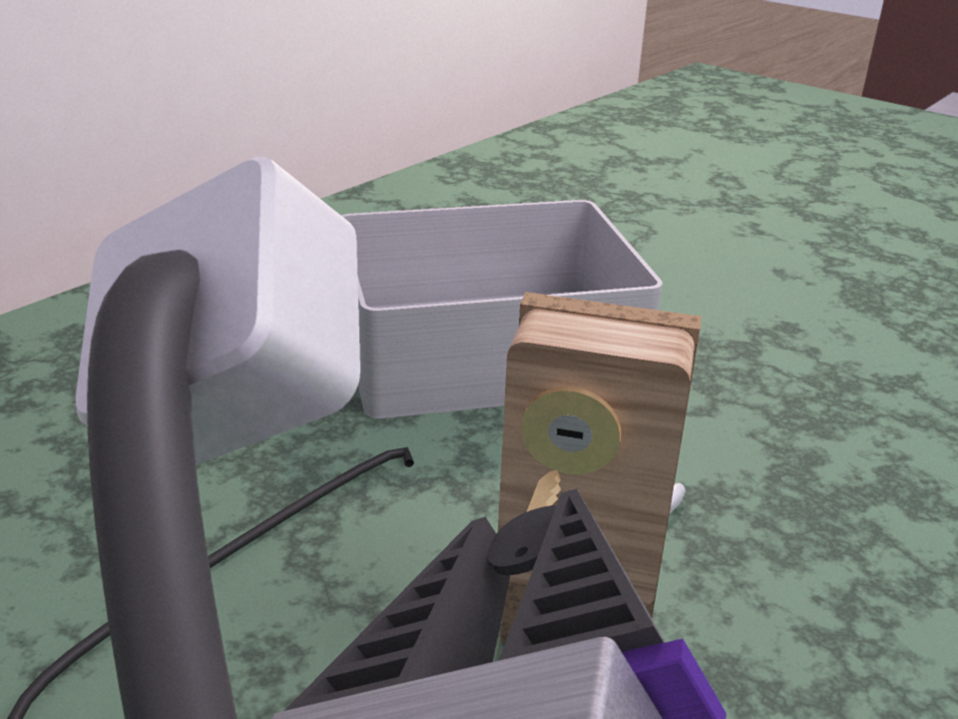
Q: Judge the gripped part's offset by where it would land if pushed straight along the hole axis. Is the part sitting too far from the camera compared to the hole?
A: No
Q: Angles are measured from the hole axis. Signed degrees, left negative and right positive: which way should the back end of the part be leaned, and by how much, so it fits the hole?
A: +2°
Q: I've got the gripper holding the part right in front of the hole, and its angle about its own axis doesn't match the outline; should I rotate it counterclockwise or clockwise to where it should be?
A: Rotate it 31° clockwise.
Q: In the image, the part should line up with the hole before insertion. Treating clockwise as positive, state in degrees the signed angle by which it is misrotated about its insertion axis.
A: -31°
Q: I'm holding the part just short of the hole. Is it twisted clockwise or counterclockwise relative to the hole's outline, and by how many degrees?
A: Counterclockwise, 31 degrees.
